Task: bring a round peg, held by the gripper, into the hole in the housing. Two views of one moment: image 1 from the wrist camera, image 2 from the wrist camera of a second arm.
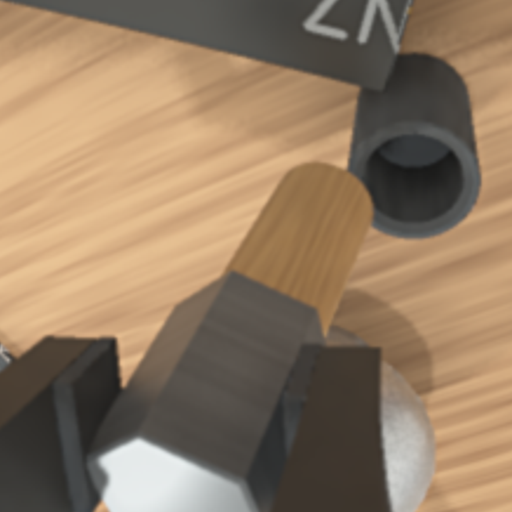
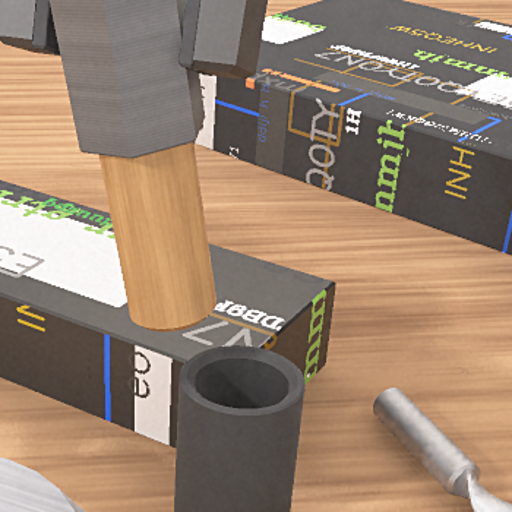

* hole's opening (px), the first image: (413, 183)
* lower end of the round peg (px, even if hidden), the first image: (326, 202)
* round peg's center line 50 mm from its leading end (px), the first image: (210, 431)
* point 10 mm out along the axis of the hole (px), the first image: (413, 215)
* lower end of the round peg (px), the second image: (174, 314)
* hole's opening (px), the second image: (242, 377)
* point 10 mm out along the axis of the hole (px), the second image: (245, 330)
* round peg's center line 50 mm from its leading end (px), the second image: (127, 37)
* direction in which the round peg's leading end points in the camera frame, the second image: [0.15, 0.84, 0.52]
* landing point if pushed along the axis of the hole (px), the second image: (172, 358)
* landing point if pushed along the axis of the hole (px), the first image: (331, 173)
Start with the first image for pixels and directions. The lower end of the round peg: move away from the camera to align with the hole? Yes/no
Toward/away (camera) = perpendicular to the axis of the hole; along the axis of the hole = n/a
yes
